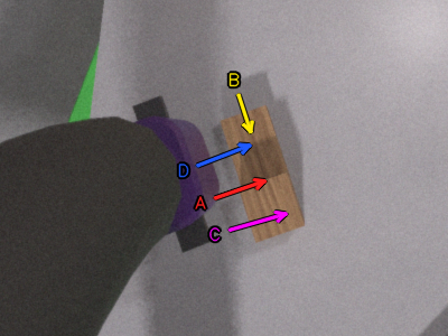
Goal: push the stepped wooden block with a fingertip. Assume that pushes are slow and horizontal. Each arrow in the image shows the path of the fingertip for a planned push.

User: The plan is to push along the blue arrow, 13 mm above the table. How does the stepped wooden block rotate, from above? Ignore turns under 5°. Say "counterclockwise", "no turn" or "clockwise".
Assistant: clockwise
